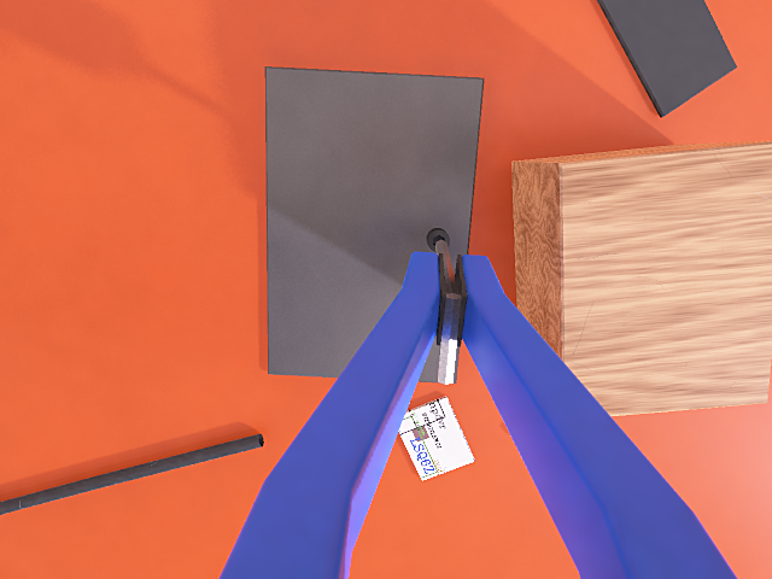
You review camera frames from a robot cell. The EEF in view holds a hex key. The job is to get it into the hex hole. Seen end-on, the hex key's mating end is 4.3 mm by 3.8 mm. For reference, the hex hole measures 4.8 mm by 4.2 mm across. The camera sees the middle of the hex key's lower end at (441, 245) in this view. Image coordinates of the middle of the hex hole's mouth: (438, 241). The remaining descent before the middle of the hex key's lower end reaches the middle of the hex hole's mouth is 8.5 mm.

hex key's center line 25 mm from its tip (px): (444, 265)
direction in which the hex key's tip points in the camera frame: [0.06, -0.32, 0.95]
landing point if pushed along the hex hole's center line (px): (438, 241)
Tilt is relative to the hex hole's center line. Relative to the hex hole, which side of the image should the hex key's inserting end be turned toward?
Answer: Left
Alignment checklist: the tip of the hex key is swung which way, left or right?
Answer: right
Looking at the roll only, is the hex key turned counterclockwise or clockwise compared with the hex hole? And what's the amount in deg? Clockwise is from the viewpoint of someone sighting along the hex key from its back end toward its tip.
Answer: 0°
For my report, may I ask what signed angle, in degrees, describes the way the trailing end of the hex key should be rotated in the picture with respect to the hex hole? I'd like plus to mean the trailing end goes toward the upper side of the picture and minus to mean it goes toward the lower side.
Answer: +4°
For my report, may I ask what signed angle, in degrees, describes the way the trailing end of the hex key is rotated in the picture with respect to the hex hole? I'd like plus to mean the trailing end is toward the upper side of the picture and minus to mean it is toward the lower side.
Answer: -4°
